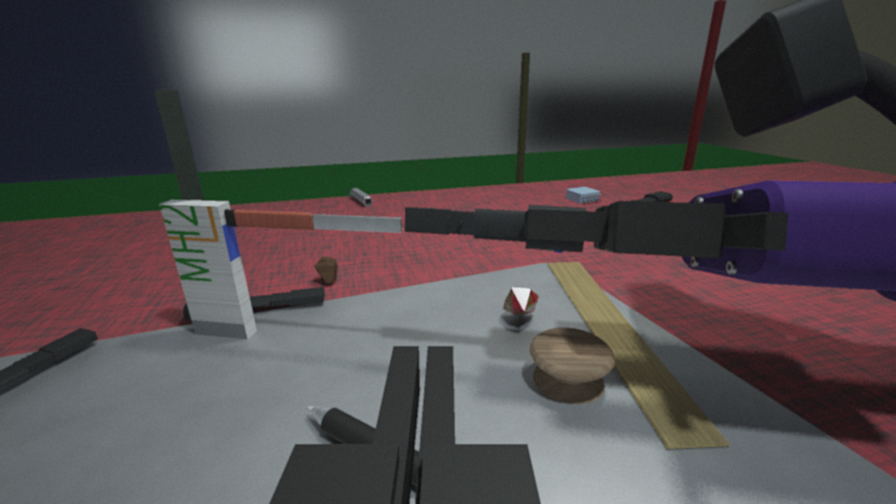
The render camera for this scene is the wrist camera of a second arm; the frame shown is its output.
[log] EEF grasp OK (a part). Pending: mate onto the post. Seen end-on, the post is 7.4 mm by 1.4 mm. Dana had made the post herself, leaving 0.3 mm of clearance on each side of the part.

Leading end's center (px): (406, 219)
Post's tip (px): (401, 225)
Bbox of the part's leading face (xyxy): [404, 206, 408, 232]
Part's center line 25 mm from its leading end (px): (459, 222)
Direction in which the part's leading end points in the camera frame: [-0.98, -0.07, 0.18]
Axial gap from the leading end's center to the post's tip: 2 mm
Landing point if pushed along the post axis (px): (401, 219)

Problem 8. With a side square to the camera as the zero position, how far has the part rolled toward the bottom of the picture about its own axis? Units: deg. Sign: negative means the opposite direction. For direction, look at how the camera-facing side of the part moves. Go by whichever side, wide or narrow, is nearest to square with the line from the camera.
3

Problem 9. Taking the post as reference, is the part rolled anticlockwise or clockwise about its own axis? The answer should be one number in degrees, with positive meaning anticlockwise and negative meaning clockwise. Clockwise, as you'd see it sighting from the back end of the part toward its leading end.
-15

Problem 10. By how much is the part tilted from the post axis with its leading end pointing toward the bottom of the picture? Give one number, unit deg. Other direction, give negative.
-1

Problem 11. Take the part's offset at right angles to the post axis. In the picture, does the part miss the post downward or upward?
It misses upward in the picture.

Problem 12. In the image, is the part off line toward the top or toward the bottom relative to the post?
Toward the top
